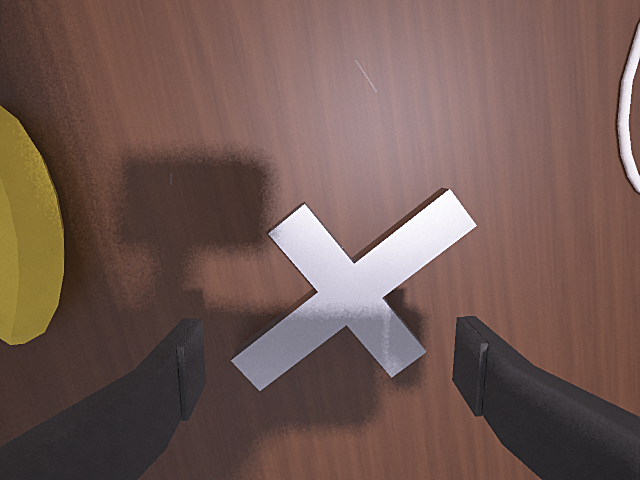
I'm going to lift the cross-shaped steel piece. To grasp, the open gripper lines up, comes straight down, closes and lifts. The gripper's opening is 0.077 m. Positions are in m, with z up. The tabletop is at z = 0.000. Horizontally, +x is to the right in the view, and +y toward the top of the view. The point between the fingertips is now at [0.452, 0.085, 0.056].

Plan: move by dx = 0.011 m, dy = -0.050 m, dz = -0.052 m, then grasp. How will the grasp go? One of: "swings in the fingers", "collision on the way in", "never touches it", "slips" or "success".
collision on the way in

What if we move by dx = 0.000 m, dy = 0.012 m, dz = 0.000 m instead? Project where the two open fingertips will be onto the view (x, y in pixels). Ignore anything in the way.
[203, 315] and [457, 313]

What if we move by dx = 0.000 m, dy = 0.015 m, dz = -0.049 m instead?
[232, 262] and [416, 260]

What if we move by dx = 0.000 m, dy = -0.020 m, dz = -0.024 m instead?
[224, 370] and [428, 368]
